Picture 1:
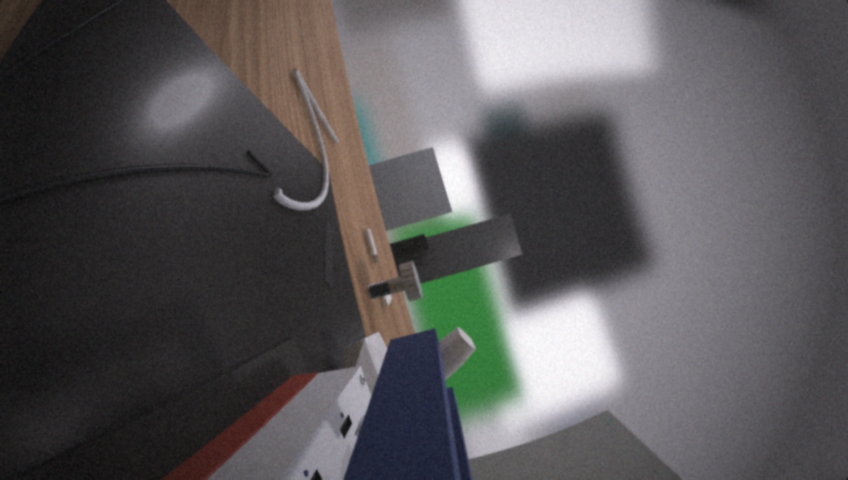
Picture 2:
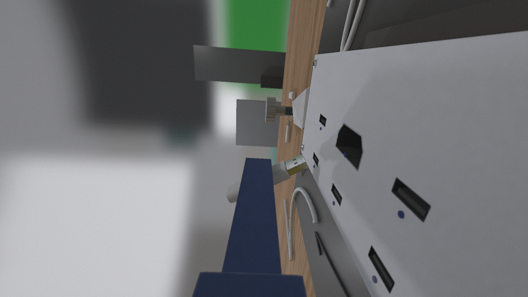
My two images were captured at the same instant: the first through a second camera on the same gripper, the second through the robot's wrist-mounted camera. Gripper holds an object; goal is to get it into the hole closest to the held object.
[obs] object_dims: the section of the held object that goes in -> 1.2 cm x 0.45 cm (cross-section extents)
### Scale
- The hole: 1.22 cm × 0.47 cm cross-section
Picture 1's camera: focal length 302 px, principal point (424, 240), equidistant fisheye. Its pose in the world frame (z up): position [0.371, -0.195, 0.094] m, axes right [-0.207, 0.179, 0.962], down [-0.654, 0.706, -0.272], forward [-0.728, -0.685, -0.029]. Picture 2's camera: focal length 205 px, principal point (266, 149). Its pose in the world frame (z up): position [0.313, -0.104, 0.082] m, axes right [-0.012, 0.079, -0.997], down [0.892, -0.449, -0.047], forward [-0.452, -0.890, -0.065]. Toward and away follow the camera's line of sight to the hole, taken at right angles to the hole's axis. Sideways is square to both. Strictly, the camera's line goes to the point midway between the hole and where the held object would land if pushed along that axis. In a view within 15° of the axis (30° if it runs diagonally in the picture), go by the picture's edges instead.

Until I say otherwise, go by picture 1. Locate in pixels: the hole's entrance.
(346, 426)

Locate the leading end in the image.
(362, 429)

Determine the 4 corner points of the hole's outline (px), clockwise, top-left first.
(348, 413), (352, 423), (344, 439), (339, 429)

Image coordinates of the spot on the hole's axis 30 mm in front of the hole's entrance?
(422, 414)

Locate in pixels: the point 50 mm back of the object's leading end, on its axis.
(462, 341)

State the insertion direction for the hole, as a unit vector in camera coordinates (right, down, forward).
[-0.96, 0.27, 0.03]

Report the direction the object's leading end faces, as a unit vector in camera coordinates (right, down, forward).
[-0.69, 0.72, 0.01]

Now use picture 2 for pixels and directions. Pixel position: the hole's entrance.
(315, 159)

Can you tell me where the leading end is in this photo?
(305, 160)

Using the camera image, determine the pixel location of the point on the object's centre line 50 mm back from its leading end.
(232, 193)

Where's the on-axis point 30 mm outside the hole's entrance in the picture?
(267, 156)

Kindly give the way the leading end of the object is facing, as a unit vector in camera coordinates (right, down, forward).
[0.89, -0.43, -0.13]

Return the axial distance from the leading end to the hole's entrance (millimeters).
7.3 mm

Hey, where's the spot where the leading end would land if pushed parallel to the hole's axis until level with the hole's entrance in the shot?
(317, 161)

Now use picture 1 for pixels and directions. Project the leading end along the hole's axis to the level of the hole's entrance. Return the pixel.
(344, 431)

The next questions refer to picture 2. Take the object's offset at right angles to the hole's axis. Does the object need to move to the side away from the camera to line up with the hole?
Yes

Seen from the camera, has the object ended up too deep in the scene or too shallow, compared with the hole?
Too shallow

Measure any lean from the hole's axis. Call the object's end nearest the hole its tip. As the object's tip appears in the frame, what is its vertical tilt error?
Tip tilted up

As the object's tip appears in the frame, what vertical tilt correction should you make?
Tip tilted down

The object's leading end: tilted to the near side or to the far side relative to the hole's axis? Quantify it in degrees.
near side, 14 deg

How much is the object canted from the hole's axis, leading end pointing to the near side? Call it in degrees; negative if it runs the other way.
14

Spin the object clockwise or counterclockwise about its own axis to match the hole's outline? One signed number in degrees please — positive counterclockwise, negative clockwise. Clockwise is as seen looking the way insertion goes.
-3
